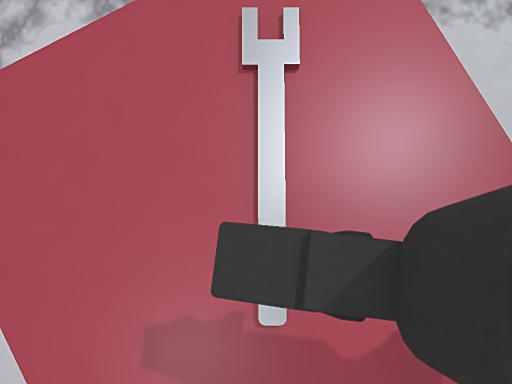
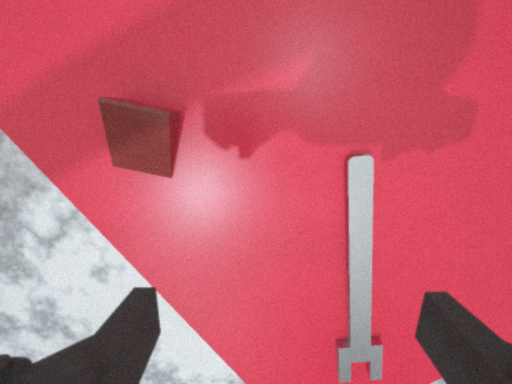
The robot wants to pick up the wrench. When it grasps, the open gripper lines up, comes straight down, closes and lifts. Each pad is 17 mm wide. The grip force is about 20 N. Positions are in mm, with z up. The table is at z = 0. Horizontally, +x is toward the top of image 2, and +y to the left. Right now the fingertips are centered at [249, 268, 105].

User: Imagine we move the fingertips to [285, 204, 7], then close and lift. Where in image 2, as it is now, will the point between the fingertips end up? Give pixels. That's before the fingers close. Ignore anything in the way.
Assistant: [382, 143]

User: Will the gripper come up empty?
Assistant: Yes.

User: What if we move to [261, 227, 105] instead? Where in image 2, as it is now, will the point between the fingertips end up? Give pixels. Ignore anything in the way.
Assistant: [436, 276]

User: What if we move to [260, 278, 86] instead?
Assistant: [256, 245]
